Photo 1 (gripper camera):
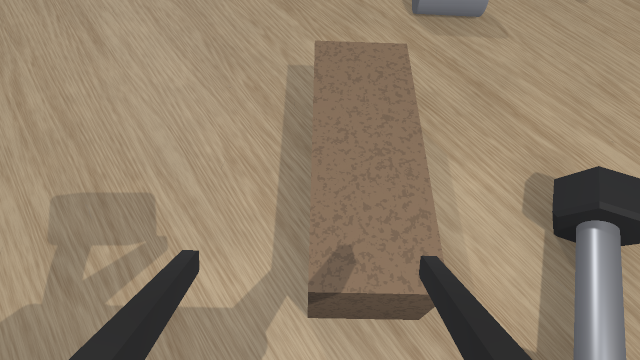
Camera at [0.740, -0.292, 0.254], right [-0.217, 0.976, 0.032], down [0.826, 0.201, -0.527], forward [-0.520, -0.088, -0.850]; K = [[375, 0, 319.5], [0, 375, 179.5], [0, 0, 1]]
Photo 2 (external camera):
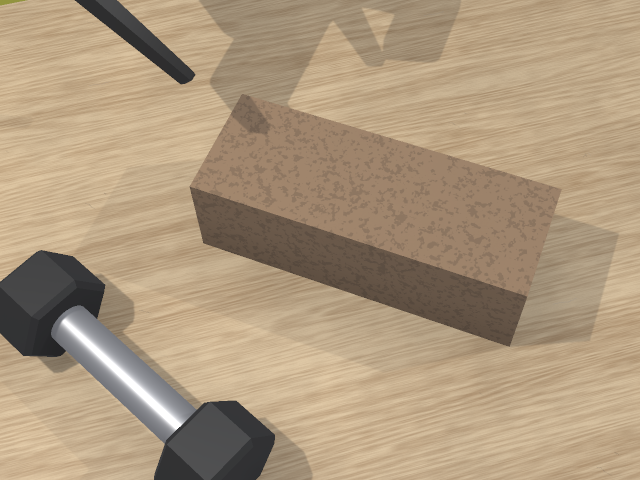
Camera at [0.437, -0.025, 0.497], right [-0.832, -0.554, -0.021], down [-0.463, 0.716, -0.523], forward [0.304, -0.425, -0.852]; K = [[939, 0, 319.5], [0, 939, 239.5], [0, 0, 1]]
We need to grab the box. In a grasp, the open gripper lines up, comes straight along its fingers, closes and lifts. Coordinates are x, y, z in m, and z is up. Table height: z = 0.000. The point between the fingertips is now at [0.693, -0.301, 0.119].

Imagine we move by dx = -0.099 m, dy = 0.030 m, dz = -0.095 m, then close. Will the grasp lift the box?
No
